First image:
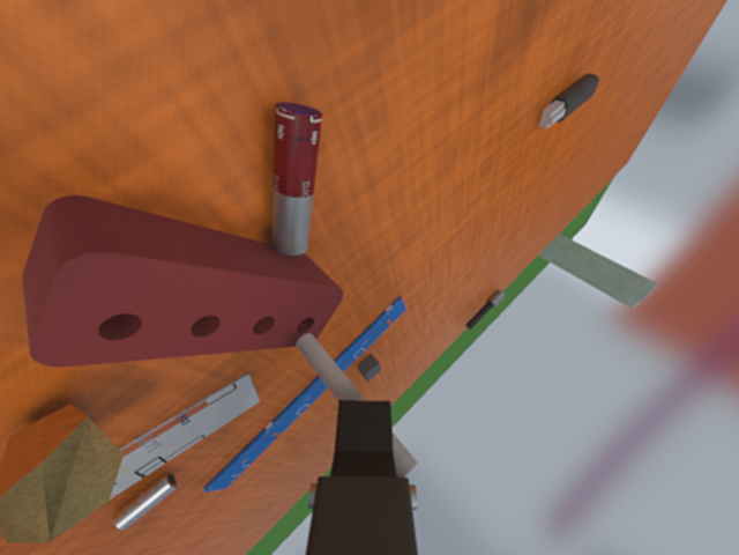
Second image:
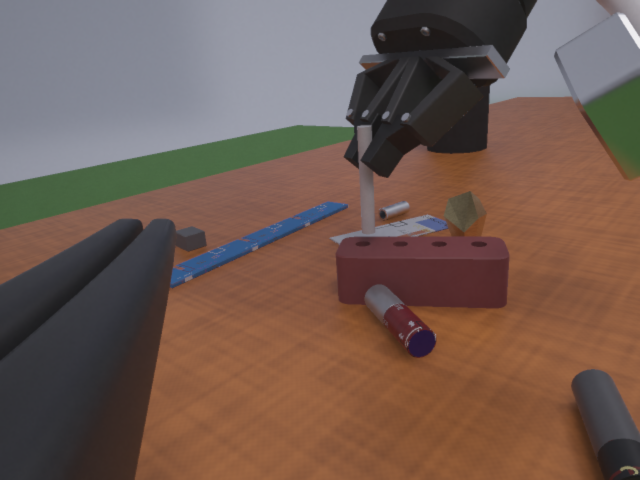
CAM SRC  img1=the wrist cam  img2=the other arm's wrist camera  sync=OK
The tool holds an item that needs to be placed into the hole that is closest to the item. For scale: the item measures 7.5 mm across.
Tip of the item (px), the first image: [304, 340]
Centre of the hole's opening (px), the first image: [305, 325]
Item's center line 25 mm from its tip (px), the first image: [342, 388]
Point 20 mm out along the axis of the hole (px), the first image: [334, 359]
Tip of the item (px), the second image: [368, 232]
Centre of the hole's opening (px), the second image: [362, 243]
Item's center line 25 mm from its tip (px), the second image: [366, 188]
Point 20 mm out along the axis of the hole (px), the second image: [361, 209]
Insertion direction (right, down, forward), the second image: [0.07, 0.94, 0.34]
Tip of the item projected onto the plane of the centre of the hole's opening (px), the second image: [369, 241]
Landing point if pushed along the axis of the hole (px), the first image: [296, 331]
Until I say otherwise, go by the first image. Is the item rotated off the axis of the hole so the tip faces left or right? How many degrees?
0°
